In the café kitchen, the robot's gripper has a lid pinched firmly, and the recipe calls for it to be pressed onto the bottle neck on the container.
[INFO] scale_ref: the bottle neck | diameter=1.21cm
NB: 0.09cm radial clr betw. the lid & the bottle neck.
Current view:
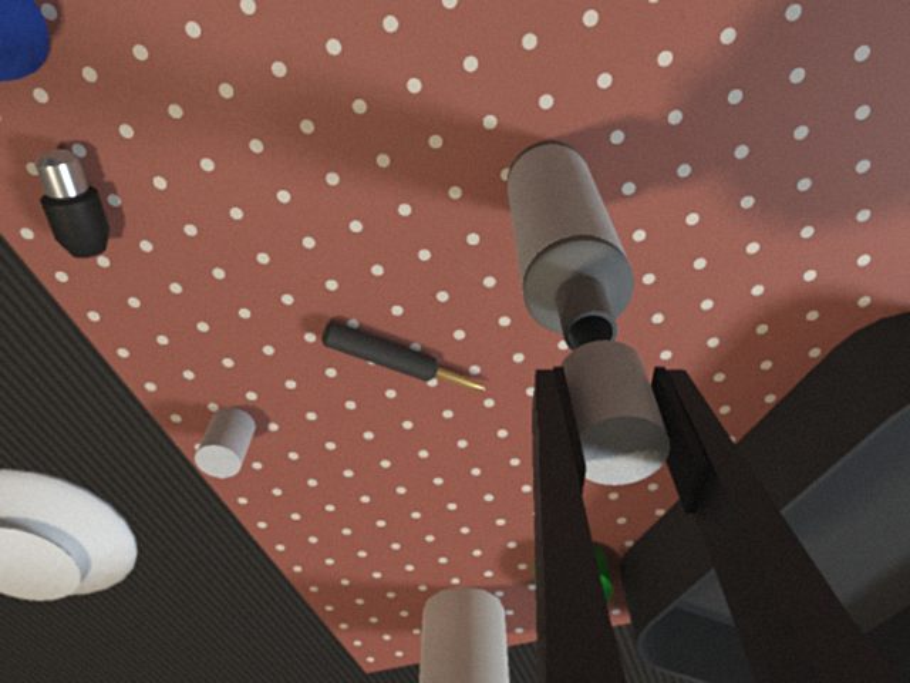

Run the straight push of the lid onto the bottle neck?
Not yet. Shift the lid 3.9 mm to the near side. Then push it straight on.
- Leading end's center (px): (600, 373)
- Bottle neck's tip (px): (590, 333)
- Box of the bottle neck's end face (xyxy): [563, 311, 617, 355]
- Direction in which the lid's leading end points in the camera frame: [0.02, -0.60, 0.80]
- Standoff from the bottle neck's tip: 9.6 mm
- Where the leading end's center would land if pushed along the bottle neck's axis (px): (593, 347)
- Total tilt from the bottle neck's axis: 2 degrees
